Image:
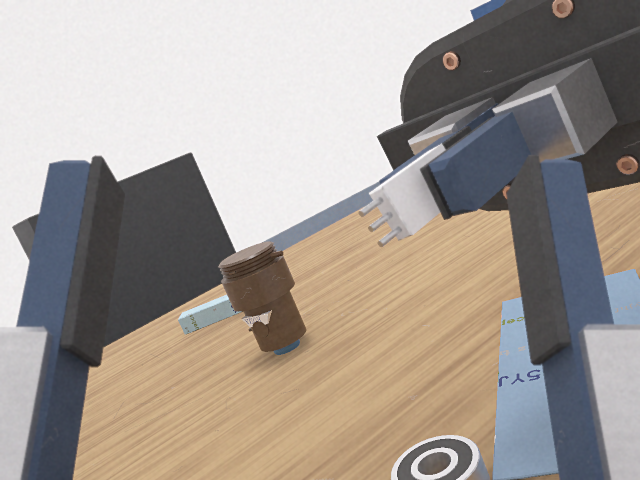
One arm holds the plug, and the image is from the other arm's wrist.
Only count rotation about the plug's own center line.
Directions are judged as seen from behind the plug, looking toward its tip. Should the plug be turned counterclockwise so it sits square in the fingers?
Yes
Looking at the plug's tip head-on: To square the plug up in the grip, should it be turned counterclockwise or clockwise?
Clockwise
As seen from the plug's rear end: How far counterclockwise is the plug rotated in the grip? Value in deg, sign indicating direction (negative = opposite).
-8
